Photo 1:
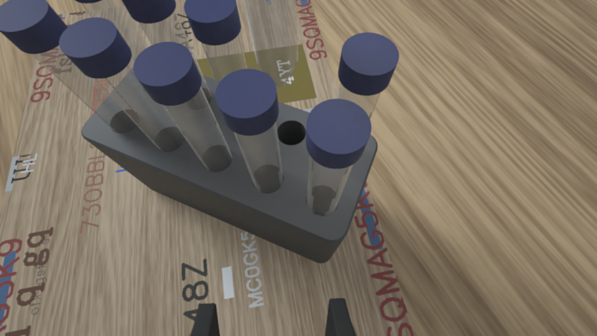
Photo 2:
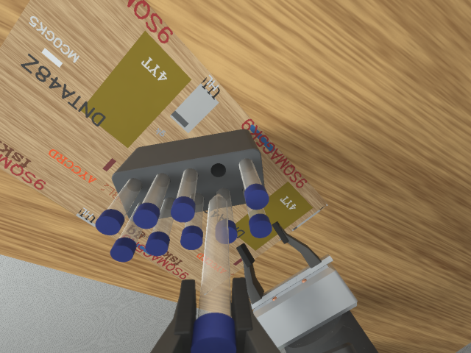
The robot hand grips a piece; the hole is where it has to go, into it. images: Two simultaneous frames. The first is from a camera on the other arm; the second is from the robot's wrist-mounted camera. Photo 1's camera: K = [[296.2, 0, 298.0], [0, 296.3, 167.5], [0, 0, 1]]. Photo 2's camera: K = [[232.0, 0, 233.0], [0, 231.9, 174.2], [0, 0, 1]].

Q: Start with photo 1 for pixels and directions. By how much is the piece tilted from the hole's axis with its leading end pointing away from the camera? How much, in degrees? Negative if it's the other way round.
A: -1

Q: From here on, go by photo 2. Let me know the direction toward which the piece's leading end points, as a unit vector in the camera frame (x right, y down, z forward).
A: [-0.04, -0.43, 0.90]

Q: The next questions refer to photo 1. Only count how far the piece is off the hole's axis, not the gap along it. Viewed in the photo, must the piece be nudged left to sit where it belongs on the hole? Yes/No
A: No

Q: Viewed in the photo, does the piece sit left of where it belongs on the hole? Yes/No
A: Yes

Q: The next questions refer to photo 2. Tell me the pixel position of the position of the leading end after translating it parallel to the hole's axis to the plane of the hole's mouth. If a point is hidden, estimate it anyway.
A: (217, 174)

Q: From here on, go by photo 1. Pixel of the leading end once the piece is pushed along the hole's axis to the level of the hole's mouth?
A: (285, 138)

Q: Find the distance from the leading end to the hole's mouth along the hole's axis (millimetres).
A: 40.8

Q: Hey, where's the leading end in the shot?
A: (280, 83)

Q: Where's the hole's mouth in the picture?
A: (291, 132)

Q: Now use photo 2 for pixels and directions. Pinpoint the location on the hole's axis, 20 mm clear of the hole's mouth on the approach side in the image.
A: (218, 179)

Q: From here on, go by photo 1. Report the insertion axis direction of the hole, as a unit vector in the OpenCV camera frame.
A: [0.00, 0.41, 0.91]

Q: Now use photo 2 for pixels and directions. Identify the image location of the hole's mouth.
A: (218, 170)

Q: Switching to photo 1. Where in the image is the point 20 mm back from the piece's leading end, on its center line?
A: (275, 40)

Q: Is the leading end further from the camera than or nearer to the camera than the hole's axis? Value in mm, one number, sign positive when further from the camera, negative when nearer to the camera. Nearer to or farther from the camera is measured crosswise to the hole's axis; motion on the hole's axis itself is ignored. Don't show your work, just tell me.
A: -3.0

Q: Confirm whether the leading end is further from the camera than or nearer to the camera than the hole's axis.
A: Nearer

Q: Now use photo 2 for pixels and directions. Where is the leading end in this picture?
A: (218, 195)

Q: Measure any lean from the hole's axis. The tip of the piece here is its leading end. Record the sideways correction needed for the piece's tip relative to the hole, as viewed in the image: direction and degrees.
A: Left, 2°

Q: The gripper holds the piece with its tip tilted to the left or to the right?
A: The tip is tilted to the right.
